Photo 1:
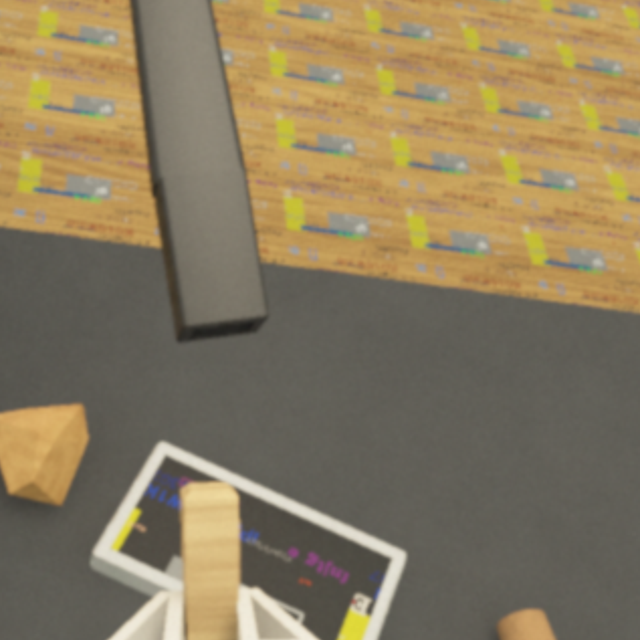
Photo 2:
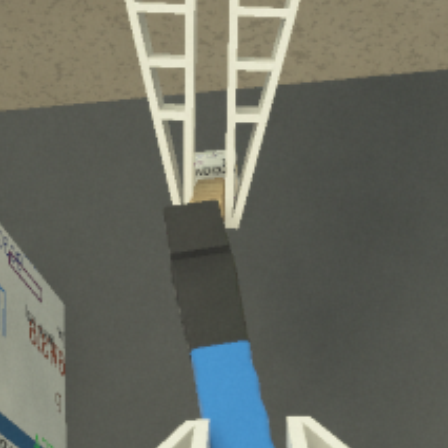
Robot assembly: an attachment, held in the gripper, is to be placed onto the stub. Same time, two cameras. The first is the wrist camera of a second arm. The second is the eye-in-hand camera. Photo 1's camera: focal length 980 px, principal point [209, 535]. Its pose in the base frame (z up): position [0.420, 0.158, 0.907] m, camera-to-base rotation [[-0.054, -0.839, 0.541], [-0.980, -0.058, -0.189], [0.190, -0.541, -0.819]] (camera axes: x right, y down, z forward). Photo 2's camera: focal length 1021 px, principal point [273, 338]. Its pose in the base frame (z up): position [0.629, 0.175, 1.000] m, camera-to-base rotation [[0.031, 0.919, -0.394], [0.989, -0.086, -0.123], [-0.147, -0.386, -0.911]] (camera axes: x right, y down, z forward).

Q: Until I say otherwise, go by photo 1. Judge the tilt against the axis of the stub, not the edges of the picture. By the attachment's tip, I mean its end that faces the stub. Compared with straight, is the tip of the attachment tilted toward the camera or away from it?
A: The tip is tilted 19° toward the camera.
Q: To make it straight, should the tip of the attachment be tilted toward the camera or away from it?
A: The tip should be tilted 19° away from the camera.
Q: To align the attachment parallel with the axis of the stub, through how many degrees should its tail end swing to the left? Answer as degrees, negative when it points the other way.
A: -8
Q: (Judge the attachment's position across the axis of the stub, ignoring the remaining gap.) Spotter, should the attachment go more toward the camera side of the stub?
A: No
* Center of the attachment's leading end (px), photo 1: [222, 330]
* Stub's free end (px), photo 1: [208, 486]
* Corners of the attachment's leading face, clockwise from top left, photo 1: [182, 328], [270, 316], [258, 333], [175, 343]
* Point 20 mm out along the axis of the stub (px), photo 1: [206, 350]
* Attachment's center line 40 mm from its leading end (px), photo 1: [176, 47]
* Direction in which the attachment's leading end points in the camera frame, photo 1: [0.16, 0.99, 0.00]
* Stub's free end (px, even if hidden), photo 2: [205, 216]
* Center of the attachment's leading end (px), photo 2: [193, 222]
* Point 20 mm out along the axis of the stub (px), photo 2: [203, 228]
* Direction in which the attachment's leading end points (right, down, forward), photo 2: [-0.16, -0.56, 0.81]
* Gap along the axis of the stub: 23.0 mm
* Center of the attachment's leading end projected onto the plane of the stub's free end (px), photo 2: [196, 208]
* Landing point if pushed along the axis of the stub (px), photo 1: [223, 489]
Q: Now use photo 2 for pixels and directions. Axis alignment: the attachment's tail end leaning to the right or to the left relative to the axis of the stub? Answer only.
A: Right
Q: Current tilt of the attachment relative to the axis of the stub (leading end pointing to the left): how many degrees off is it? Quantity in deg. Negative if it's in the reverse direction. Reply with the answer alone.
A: 7
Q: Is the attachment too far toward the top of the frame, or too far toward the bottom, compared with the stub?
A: Too far toward the top
